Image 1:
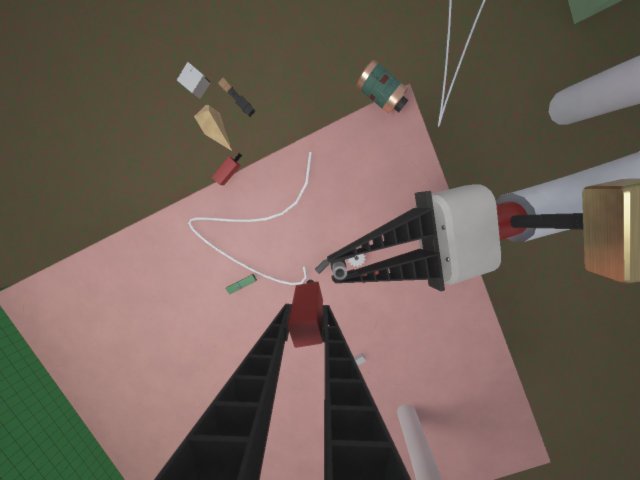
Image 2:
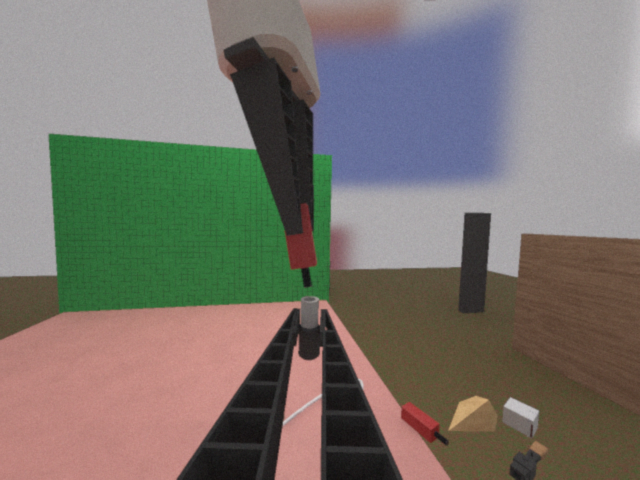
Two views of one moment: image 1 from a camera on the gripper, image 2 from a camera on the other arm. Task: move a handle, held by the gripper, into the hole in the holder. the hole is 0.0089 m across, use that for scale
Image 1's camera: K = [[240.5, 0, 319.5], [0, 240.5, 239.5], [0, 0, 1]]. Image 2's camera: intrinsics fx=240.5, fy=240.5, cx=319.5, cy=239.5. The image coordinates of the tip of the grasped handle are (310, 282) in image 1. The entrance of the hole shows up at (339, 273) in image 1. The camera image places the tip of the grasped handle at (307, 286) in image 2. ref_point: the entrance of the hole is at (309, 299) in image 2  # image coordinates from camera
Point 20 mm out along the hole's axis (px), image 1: (341, 280)
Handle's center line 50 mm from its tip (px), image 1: (307, 316)
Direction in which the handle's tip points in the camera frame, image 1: [0.02, -0.35, 0.94]
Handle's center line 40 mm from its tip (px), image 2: (300, 240)
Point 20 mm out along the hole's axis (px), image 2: (310, 272)
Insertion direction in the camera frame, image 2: [-0.02, 1.00, 0.09]
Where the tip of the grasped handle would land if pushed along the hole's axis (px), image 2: (307, 287)
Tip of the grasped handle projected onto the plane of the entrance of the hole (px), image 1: (310, 282)

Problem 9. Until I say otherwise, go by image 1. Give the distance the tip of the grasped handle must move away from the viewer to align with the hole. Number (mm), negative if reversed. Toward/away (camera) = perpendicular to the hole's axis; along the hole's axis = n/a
-9

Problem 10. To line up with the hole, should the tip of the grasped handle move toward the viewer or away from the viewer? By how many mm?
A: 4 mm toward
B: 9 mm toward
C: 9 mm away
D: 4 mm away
B

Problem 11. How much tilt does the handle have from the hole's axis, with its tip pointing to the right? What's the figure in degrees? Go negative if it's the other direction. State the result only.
0.0

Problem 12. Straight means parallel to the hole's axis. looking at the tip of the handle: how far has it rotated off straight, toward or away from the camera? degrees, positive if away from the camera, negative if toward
-10.3°

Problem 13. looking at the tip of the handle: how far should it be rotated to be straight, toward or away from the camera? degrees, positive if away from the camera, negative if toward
+10.3°

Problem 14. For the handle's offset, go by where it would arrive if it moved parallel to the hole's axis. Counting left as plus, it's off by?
28 mm

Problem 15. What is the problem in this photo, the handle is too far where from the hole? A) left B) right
A

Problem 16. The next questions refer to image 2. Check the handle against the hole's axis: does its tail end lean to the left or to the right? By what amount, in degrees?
Left, 10.0 degrees

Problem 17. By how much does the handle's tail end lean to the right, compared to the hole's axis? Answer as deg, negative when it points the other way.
-10.0
